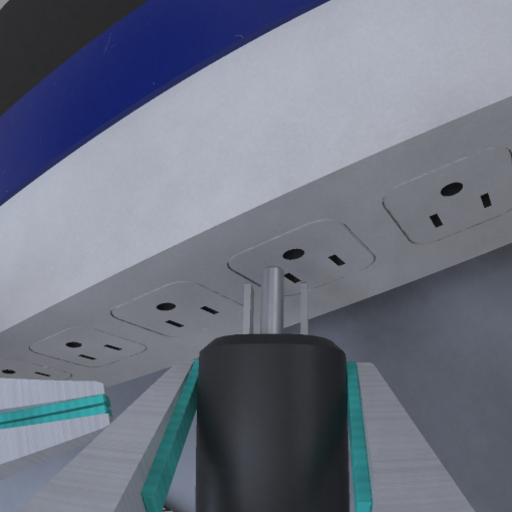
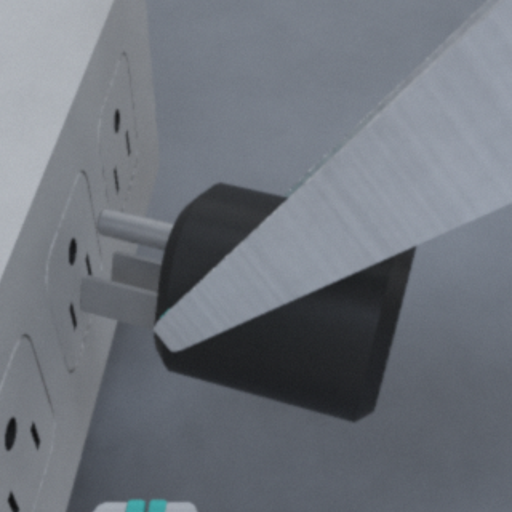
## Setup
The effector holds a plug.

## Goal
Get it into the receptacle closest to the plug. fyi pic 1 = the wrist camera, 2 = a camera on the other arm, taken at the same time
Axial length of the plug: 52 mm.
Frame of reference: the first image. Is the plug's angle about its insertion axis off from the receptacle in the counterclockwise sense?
No.
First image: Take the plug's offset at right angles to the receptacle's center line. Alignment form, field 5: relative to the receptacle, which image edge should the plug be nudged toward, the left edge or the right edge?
Right edge
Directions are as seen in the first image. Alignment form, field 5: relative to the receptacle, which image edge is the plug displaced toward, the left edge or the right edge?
Left edge
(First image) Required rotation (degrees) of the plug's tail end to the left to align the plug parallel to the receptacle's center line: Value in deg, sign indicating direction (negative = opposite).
-11
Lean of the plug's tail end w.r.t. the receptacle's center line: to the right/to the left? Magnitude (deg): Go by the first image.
11° left
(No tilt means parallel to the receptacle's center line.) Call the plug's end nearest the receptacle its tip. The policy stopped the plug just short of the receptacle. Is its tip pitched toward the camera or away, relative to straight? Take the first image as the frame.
Its tip is pitched toward the camera.
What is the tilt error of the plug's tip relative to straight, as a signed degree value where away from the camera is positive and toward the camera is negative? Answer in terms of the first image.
-5°
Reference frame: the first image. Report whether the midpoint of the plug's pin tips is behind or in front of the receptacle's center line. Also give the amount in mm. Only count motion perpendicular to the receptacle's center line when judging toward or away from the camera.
7.9 mm in front
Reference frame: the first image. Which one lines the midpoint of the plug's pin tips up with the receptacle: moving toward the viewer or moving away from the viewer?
away
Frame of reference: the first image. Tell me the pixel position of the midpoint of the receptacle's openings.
(304, 262)
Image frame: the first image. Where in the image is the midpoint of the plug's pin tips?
(275, 278)
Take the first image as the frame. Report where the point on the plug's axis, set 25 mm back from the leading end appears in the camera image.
(273, 391)
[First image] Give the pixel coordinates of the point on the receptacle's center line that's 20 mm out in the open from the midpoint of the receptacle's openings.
(321, 340)
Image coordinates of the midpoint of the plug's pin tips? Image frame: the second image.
(99, 252)
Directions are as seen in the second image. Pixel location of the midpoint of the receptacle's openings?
(77, 273)
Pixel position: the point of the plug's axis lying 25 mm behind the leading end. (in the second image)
(235, 286)
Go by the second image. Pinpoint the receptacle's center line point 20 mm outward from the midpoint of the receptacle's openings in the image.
(182, 282)
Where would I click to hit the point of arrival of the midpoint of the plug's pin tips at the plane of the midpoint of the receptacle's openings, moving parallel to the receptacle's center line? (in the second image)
(63, 249)
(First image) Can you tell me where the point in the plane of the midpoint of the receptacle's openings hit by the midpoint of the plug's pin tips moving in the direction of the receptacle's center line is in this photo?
(270, 253)
